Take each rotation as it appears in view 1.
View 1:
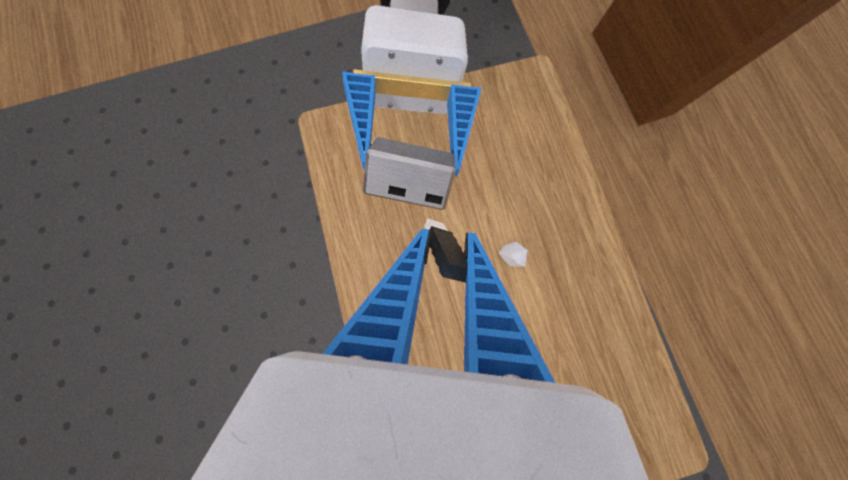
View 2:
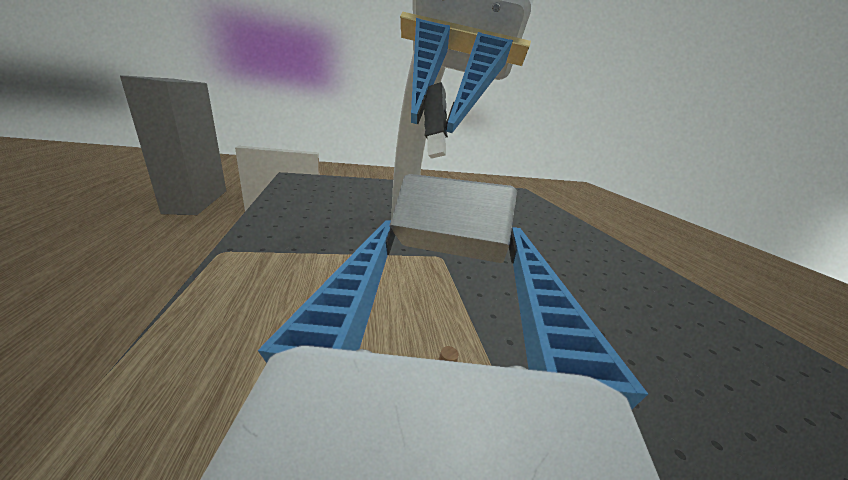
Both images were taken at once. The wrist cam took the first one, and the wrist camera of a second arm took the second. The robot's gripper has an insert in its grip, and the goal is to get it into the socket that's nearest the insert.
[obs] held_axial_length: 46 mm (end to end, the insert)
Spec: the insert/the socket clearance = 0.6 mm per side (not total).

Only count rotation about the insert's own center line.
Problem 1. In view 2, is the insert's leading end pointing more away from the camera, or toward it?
toward
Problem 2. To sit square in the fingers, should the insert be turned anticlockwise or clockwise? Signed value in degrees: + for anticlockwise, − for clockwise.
22
